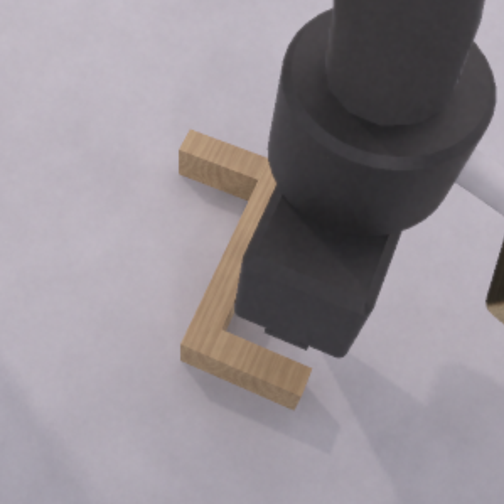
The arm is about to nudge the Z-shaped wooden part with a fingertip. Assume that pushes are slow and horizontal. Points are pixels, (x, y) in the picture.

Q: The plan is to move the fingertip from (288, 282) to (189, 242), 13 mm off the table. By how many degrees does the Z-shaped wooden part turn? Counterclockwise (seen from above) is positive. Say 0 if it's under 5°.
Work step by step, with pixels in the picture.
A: In the picture, it goes mostly left.
The center of mass is at (239, 261).
The push's line passes through the center of mass.
Pushing left, through the center of mass, slides it with almost no turn.
Answer: 0
